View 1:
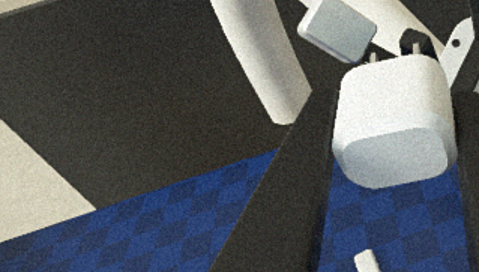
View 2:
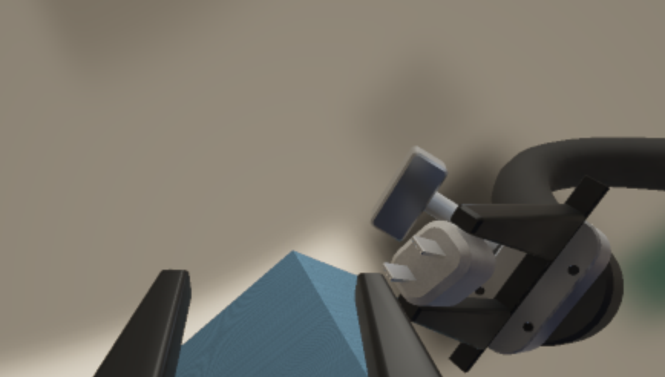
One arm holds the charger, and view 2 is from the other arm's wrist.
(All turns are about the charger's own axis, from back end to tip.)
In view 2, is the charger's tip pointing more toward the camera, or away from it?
toward

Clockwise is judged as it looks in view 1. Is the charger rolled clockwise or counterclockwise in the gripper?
counterclockwise

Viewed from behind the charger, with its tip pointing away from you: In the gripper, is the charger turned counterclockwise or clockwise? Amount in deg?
counterclockwise, 17 degrees
